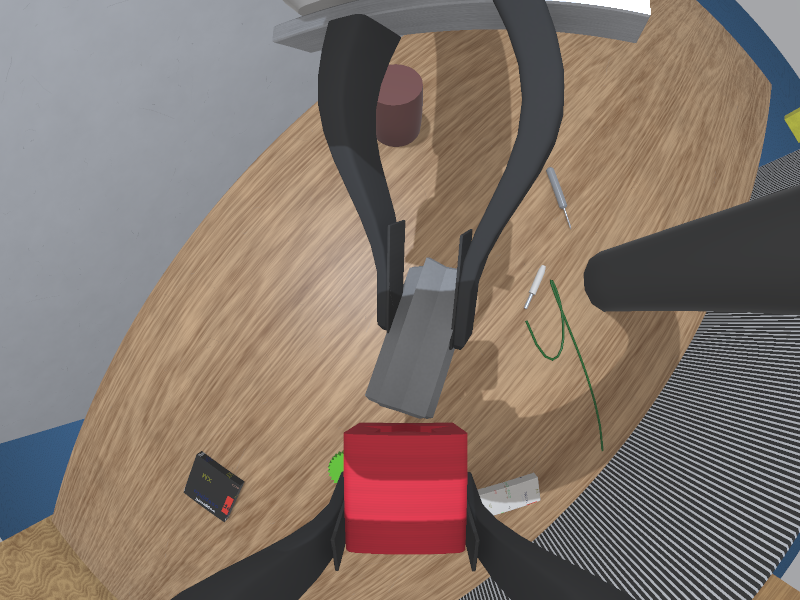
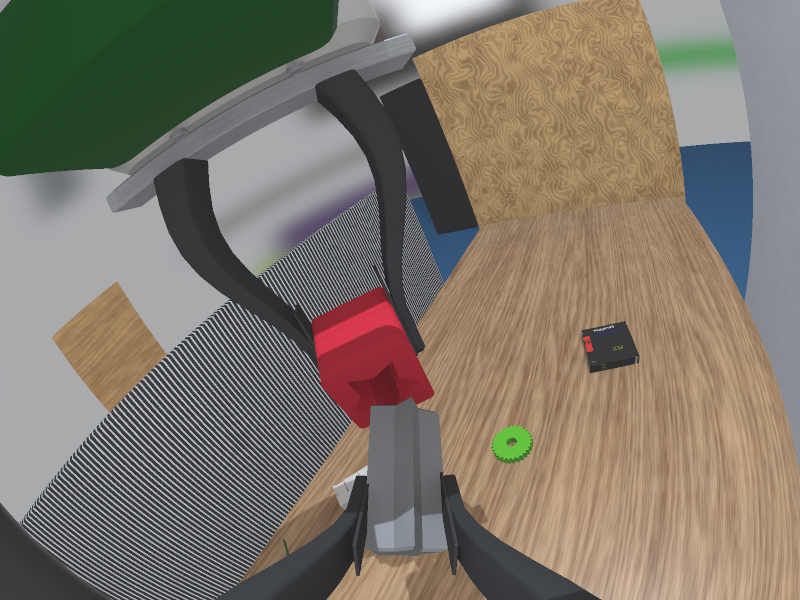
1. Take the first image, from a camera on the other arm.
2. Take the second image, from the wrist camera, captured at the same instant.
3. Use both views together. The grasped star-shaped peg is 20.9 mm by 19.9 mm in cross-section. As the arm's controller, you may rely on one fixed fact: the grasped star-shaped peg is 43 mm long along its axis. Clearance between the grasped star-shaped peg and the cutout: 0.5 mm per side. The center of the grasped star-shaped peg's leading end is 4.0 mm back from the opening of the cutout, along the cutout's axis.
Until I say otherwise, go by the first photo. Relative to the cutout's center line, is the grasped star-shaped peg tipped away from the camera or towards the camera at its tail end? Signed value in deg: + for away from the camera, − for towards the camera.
0
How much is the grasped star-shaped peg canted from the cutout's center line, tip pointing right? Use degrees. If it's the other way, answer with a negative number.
-18
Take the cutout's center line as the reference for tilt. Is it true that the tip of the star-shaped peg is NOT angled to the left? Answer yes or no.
no
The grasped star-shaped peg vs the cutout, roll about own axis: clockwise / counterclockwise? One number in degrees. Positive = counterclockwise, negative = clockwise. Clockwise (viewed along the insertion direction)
+4
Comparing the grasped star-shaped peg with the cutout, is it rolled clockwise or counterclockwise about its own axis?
Counterclockwise
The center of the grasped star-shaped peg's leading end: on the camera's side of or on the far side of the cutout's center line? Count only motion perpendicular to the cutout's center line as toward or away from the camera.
Far side
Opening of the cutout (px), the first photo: (405, 428)
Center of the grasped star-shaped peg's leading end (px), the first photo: (398, 410)
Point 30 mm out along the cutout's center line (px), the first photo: (406, 312)
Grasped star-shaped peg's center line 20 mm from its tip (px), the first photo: (420, 344)
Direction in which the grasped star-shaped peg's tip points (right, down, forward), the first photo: [-0.31, 0.91, -0.26]
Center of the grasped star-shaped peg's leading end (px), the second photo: (403, 412)
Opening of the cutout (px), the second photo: (382, 390)
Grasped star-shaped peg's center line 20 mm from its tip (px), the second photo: (403, 473)
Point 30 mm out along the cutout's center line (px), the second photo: (414, 478)
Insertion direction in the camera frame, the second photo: [-0.31, -0.55, 0.78]
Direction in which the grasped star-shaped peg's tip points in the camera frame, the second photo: [-0.01, -0.67, 0.74]
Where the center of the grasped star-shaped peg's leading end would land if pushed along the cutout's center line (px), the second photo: (399, 403)
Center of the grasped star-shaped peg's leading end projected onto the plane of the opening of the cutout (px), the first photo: (398, 424)
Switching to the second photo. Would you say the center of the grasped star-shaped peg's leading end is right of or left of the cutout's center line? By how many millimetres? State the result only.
4 mm right
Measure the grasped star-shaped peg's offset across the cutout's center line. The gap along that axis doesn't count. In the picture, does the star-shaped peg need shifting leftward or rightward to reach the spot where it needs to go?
It needs shifting leftward.
